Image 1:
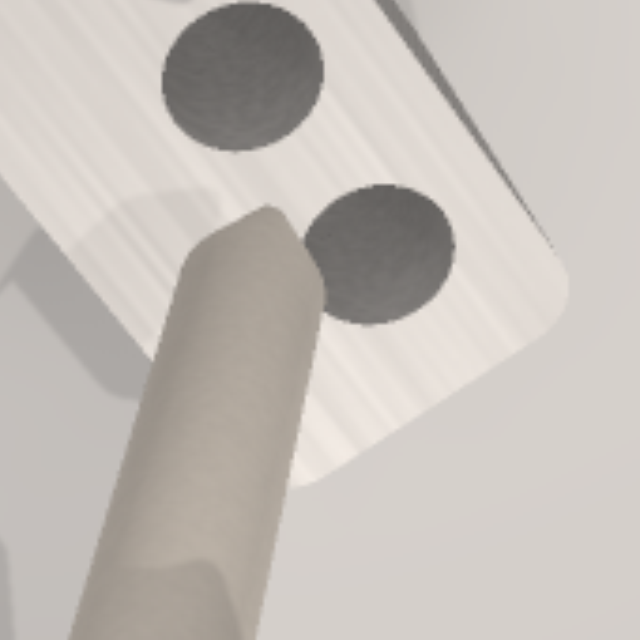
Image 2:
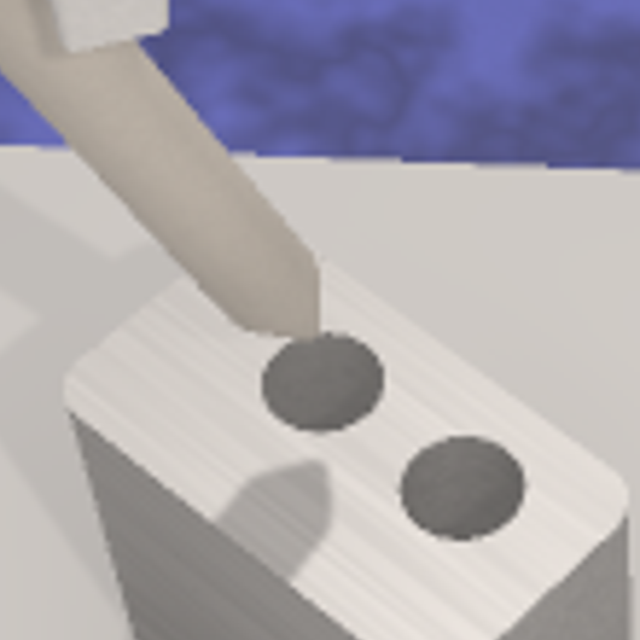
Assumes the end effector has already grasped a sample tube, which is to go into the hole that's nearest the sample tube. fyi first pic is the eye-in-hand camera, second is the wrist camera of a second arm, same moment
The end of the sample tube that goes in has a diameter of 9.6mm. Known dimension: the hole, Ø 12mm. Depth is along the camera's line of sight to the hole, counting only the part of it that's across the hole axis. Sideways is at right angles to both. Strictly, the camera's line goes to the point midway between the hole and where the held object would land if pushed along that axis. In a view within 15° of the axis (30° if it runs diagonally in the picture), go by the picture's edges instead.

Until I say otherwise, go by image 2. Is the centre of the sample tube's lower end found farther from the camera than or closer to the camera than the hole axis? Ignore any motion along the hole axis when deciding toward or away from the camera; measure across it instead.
closer
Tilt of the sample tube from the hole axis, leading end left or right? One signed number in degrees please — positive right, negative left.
+19
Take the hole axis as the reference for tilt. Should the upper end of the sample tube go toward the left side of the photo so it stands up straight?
No
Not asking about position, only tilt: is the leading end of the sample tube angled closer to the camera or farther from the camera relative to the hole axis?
farther
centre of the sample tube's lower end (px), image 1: (269, 220)
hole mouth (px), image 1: (243, 77)
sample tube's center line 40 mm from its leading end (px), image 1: (171, 605)
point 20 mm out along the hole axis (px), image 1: (300, 205)
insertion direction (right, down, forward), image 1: [-0.10, -0.36, 0.93]
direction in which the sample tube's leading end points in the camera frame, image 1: [0.23, -0.41, 0.88]
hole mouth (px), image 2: (323, 382)
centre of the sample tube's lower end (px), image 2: (308, 329)
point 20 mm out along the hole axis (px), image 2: (302, 254)
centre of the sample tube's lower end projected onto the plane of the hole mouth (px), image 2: (323, 417)
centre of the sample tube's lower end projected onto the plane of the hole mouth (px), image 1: (231, 129)
